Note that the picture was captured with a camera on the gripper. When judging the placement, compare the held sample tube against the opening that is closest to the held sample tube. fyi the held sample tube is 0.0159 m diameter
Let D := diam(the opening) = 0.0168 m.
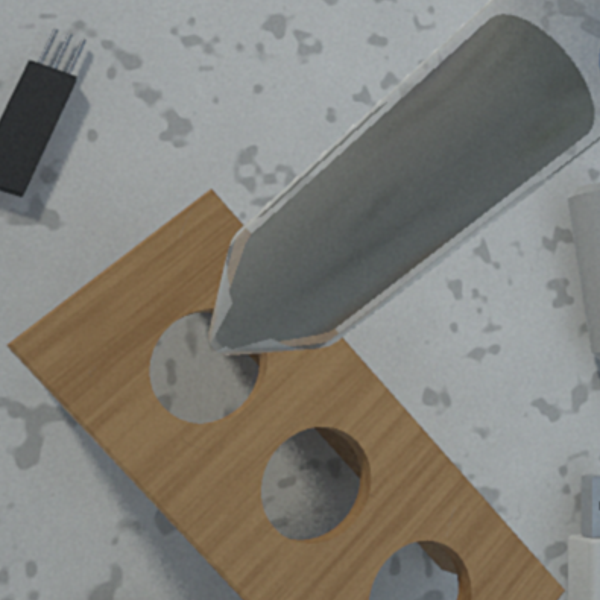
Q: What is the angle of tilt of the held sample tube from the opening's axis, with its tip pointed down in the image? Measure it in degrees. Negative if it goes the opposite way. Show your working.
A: Tip at (224, 338)
50 mm back along its center line: (514, 97)
If it were straight, that would be at (346, 290)
The difference has a component of 228.3 px up in the image
At about 11.98 px/mm, that's 228.3 / 11.98 = 19.1 mm
Its back end leans asin(19.1 / 50) = 22° that way, so its tip points down in the image
Final answer: 22

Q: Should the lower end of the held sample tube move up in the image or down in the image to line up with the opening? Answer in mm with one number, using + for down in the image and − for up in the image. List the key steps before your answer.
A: Tip at (224, 338), opening at (210, 365)
Gap along the axis ≈ 42.5 mm
Pushed straight in, it lands at (174, 358)
Its miss has a component of 5.5 px up in the image
Scale that way ≈ 6.97 px/mm
Offset = 5.5 / 6.97 = 0.8 mm
Final answer: 0.8

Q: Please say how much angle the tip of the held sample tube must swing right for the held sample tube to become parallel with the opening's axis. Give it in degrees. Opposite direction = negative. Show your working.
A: Tip at (224, 338)
50 mm back along its center line: (514, 97)
If it were straight, that would be at (346, 290)
The difference has a component of 183.4 px right
At about 11.67 px/mm, that's 183.4 / 11.67 = 15.7 mm
Its back end leans asin(15.7 / 50) = 18° that way, so its tip points left
Final answer: 18
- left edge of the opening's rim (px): (150, 363)
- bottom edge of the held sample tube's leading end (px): (226, 355)
